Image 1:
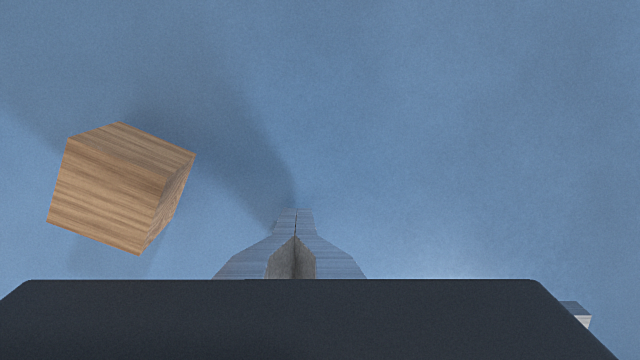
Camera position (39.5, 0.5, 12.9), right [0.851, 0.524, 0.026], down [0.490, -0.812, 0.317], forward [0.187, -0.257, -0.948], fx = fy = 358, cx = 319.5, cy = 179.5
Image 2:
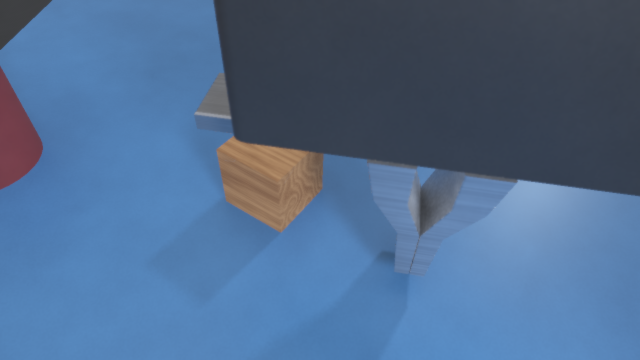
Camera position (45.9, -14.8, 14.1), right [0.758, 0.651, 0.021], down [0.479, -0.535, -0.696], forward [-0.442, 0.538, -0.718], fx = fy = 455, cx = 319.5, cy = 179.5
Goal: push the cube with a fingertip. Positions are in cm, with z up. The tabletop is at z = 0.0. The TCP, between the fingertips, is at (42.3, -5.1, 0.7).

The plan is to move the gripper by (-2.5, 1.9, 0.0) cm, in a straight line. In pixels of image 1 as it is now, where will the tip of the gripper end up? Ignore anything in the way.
(263, 159)

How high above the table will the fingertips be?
0.7 cm

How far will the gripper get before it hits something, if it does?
All the way
